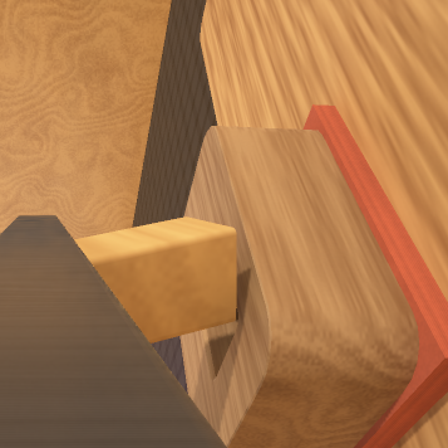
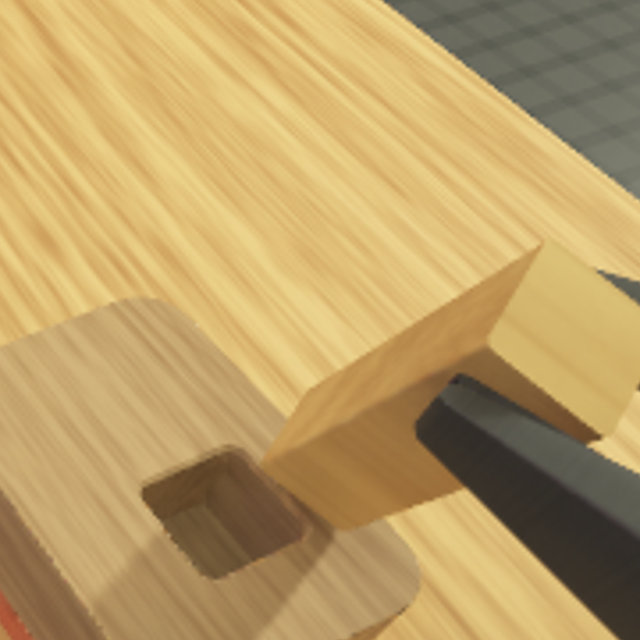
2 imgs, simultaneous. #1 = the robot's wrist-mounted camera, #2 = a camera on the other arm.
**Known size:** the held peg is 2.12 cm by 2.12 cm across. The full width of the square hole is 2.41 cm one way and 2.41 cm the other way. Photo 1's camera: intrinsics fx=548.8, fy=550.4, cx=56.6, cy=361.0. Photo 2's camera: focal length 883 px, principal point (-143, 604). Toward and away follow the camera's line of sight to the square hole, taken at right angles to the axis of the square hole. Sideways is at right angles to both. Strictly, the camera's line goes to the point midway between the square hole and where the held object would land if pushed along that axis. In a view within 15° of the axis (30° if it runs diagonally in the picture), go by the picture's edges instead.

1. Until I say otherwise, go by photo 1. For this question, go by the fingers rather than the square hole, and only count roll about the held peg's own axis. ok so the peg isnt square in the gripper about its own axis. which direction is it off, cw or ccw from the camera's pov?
ccw

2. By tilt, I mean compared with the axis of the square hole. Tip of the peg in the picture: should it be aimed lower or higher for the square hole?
lower

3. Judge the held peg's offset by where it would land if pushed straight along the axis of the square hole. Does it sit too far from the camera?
No.

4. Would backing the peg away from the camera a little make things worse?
No

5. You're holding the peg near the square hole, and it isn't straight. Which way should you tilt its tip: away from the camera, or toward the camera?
toward

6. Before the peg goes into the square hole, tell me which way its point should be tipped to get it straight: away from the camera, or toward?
Toward

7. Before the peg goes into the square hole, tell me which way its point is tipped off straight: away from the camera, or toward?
Away

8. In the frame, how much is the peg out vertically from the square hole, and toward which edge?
12.1 mm, toward the top edge

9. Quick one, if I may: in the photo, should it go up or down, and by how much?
Down, 12.1 mm

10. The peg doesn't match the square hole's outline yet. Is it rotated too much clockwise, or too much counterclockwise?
It's rotated too much counterclockwise.
